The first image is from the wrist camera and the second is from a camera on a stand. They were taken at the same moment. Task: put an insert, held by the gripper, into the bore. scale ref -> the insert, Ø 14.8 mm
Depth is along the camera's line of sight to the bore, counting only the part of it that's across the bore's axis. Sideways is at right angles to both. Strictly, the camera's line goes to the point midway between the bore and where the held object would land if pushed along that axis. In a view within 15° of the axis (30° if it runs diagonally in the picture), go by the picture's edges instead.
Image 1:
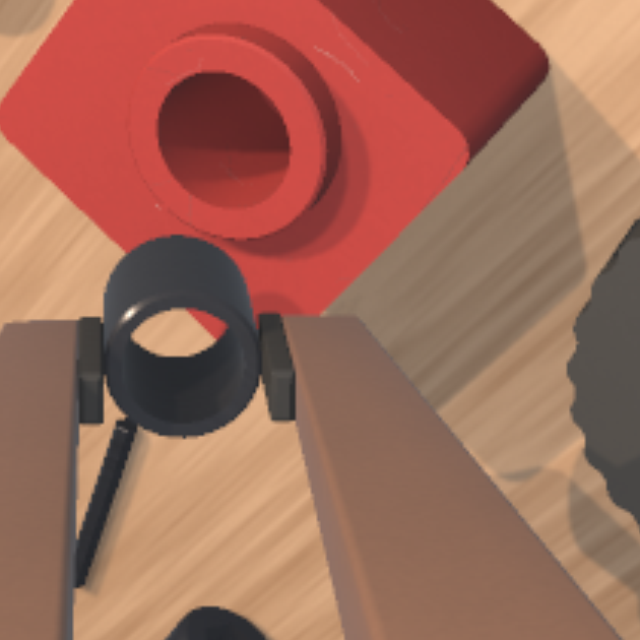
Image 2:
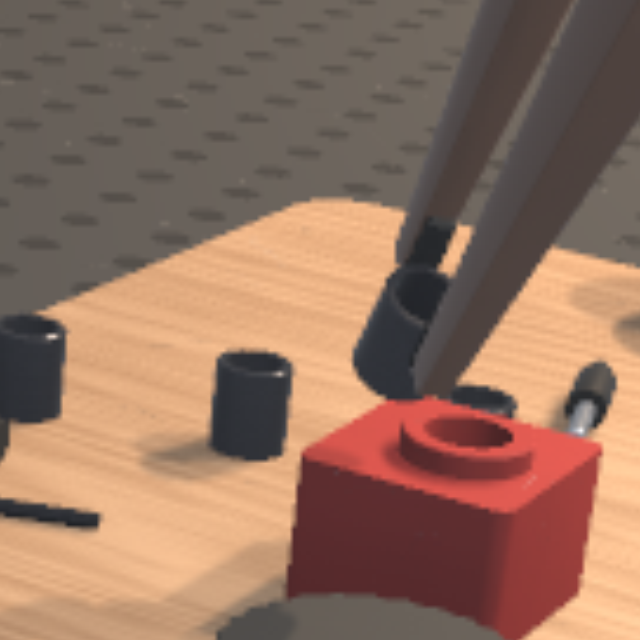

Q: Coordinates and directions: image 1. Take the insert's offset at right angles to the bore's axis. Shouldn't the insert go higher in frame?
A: Yes
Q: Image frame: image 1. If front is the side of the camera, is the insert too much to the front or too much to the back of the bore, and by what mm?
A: Too much to the back, 10.2 mm.
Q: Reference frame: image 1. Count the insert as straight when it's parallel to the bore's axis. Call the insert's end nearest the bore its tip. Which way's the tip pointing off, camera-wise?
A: Away from the camera.
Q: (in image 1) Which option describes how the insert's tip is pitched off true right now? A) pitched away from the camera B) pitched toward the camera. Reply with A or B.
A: A
